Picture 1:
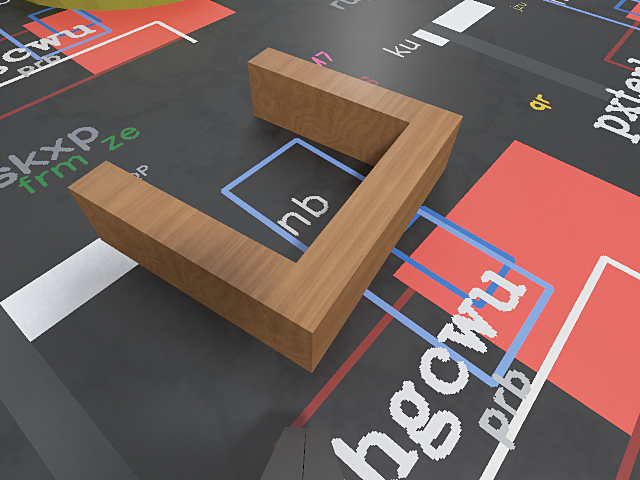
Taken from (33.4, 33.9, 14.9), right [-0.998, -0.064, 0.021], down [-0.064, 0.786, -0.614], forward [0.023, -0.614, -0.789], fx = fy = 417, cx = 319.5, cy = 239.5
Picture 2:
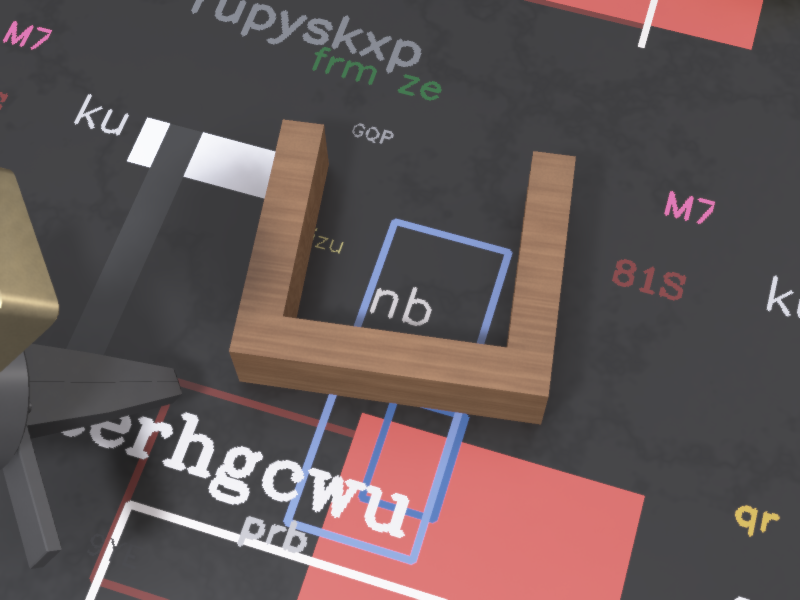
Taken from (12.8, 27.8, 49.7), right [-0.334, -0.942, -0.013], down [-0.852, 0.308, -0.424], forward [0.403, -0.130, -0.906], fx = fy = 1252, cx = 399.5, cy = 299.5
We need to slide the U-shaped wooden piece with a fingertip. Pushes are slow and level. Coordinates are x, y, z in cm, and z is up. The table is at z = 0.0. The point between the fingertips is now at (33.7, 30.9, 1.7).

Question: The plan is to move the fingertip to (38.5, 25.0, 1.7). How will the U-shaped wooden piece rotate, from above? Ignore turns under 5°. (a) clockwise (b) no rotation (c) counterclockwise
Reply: a

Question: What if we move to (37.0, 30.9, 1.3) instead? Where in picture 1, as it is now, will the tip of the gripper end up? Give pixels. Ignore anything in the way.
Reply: (196, 432)
